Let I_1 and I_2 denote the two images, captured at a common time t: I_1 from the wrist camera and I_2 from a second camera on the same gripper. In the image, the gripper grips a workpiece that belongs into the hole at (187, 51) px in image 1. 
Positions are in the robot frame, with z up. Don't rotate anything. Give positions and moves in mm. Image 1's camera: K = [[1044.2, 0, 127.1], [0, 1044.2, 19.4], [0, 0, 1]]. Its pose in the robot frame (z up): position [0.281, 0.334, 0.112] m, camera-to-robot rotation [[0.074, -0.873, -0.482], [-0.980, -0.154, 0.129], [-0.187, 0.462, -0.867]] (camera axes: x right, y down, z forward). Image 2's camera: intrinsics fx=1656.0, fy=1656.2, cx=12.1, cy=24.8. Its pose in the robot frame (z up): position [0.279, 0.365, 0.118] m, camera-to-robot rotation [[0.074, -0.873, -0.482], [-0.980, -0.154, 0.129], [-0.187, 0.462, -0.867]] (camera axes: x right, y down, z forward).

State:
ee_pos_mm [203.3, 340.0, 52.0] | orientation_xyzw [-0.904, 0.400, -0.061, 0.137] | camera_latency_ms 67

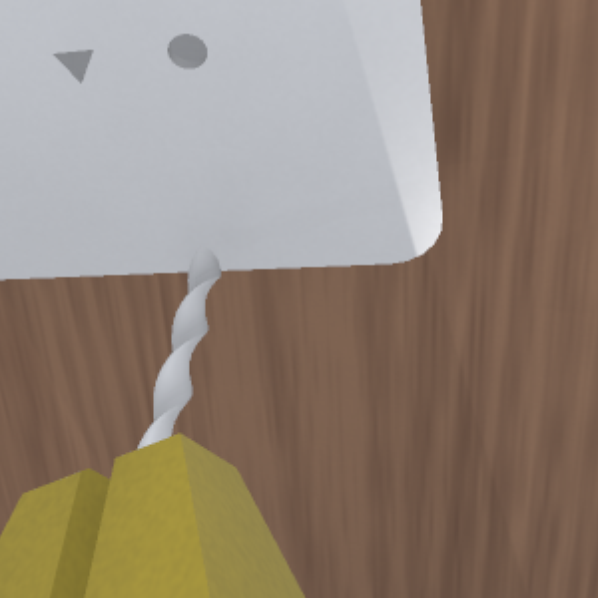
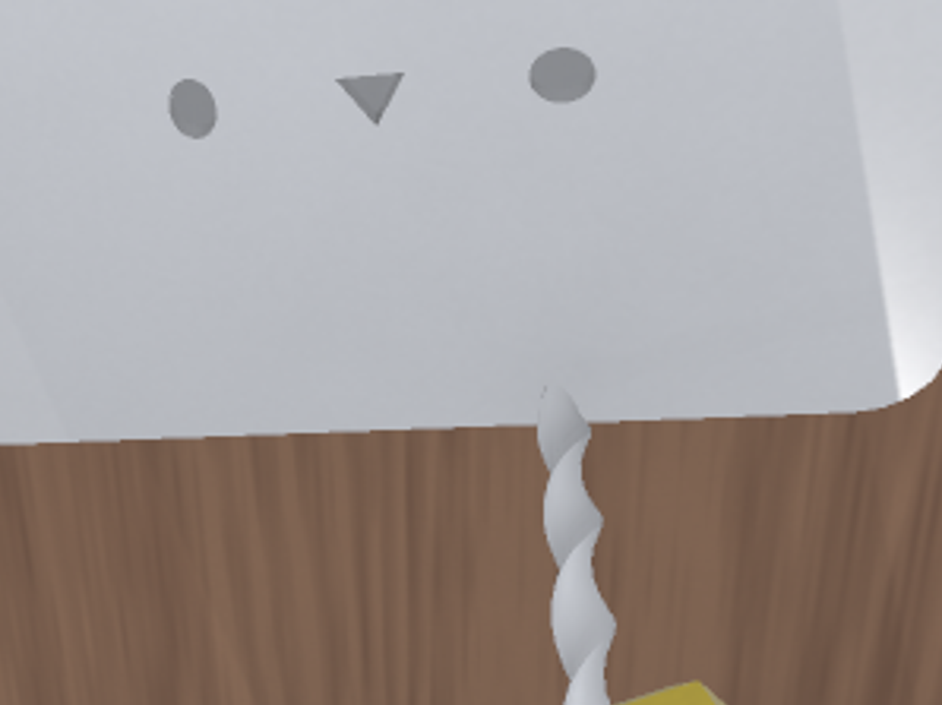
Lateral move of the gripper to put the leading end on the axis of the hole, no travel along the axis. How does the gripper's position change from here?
[25.4, 5.5, 0.0]
